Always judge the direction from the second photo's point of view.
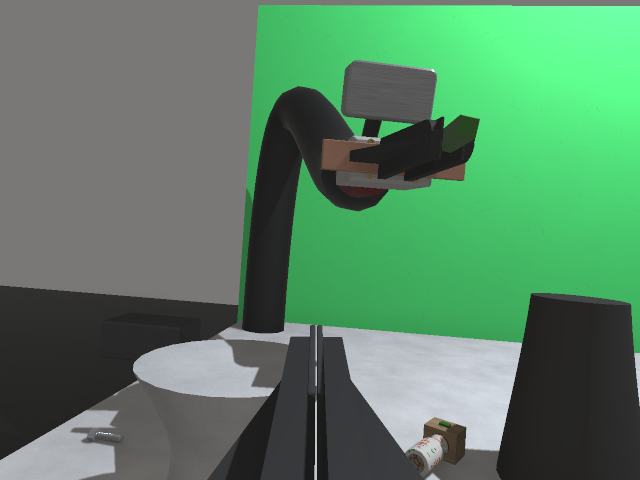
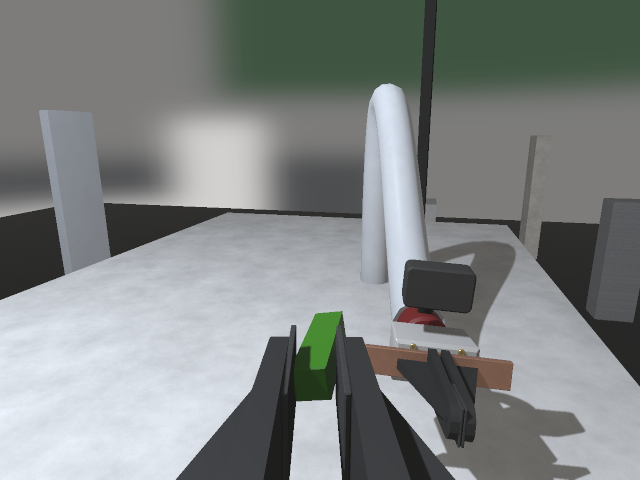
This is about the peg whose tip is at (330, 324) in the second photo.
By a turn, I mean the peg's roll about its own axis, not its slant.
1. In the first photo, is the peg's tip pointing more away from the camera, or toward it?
toward
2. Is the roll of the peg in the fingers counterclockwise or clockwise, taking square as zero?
counterclockwise
